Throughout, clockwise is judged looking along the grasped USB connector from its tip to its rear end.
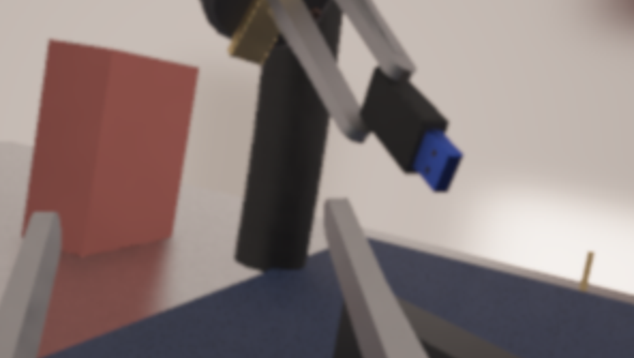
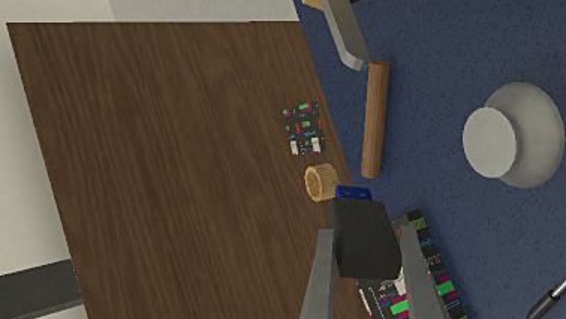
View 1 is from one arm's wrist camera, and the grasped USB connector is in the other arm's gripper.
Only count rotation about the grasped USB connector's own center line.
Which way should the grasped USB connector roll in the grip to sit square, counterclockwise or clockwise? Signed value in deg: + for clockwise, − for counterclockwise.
+14

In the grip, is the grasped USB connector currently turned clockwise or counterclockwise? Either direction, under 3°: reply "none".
counterclockwise

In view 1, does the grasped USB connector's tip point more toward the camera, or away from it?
toward
